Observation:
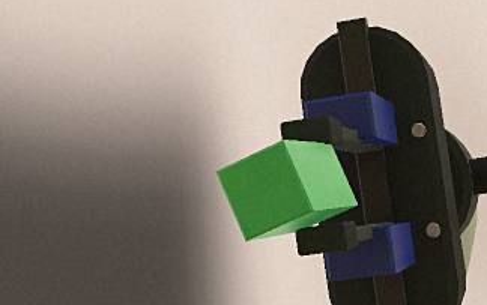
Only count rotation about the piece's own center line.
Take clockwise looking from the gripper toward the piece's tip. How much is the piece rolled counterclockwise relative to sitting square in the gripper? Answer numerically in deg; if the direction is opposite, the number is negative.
-16

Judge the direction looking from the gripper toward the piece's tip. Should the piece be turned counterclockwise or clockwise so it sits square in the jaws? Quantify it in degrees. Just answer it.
16° counterclockwise

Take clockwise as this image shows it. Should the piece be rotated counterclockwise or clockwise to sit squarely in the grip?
clockwise
